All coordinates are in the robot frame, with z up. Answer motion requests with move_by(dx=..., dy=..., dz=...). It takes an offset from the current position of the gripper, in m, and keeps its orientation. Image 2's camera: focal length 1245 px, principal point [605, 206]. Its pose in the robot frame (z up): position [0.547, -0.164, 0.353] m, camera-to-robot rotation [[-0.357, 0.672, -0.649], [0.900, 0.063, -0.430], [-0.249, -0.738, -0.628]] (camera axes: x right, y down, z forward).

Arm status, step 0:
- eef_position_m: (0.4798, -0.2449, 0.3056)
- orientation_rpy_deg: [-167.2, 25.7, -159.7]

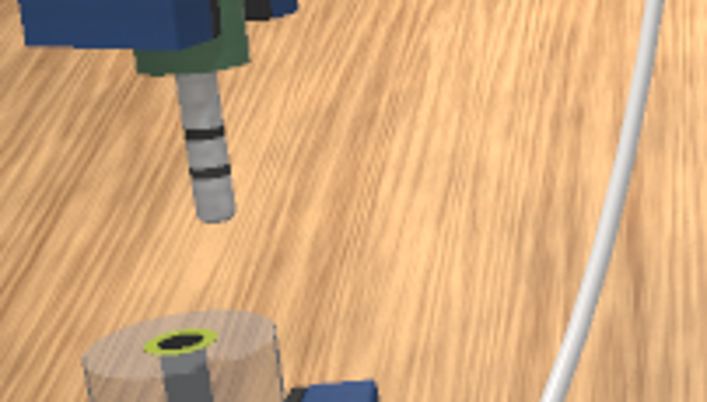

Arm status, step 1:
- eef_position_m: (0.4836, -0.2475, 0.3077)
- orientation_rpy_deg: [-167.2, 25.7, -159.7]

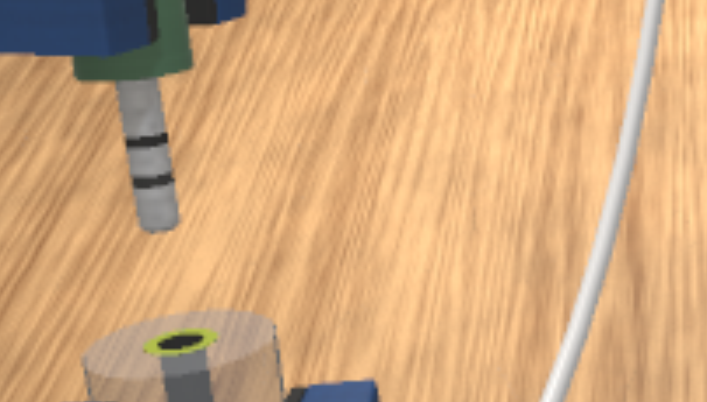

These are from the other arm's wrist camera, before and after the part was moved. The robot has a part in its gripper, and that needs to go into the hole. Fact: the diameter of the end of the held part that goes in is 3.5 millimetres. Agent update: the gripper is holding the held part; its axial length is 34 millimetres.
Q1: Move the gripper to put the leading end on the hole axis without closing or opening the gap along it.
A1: move_by(dx=-0.0001, dy=0.0002, dz=0.0000)
